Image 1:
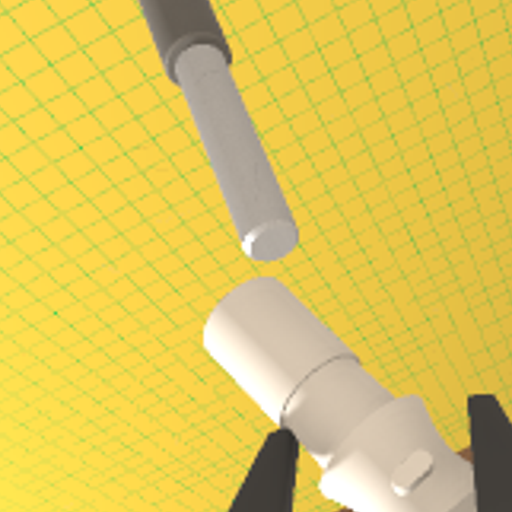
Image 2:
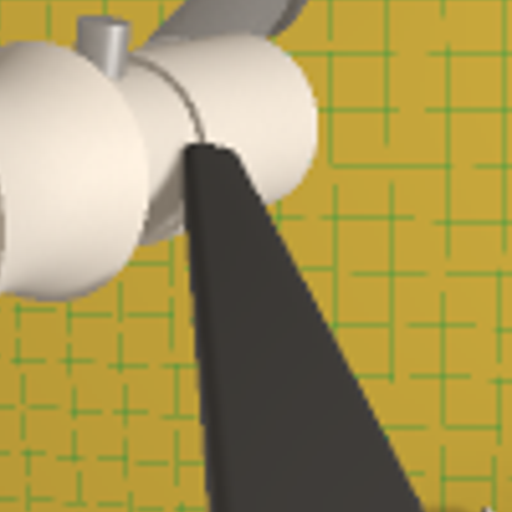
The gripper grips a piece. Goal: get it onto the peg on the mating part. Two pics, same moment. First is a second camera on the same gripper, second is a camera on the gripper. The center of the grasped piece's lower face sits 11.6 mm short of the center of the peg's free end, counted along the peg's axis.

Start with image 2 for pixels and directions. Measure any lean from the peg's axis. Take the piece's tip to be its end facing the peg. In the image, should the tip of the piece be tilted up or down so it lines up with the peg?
up

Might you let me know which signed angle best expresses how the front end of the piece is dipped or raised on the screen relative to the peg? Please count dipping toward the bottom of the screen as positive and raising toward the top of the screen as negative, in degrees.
+6°

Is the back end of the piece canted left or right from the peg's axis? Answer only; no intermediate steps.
Left
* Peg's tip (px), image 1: [273, 244]
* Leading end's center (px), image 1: [243, 315]
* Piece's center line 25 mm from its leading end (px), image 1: [333, 407]
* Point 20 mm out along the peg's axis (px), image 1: [307, 328]
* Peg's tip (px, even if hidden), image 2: [170, 86]
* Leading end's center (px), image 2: [241, 120]
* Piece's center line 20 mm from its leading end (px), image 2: [133, 148]
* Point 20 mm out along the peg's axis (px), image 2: [128, 137]
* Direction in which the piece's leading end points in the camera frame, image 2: [0.58, -0.12, 0.81]
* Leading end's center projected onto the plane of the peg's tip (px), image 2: [259, 91]
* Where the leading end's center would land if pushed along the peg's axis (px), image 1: [225, 267]

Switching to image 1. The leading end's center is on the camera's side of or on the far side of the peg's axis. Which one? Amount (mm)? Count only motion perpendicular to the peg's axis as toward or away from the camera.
1.4 mm to the far side

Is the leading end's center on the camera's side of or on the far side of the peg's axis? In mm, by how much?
1.4 mm to the far side
